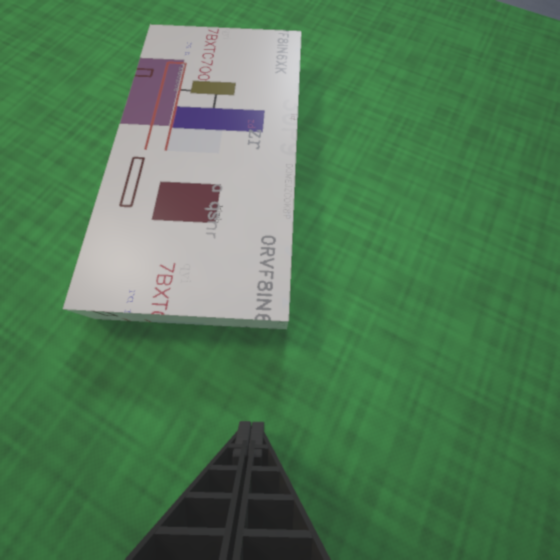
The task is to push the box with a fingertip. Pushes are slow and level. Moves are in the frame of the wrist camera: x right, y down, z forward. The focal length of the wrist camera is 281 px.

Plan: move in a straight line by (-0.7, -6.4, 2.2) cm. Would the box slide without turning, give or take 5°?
Yes
